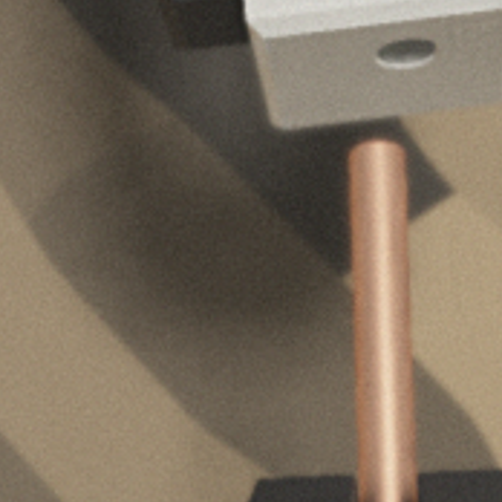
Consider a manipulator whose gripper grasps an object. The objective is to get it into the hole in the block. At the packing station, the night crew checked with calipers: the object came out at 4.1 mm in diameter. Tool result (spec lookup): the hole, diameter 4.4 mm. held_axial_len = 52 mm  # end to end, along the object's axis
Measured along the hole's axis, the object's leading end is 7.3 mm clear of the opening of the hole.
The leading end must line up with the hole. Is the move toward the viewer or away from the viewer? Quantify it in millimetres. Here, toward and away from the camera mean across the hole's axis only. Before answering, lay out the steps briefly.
Leading end at [377, 148], hole at [407, 53]
Gap along the axis ≈ 7.3 mm
Pushed straight in, it lands at [366, 56]
Its miss has a component of 2.5 px toward the viewer
Scale that way ≈ 5.86 px/mm
Offset = 2.5 / 5.86 = 0.4 mm
So: 0.4 mm away

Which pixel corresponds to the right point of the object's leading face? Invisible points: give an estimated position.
[399, 147]

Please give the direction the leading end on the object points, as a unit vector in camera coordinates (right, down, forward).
[-0.02, -0.98, 0.20]

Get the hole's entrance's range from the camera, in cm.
13.6 cm
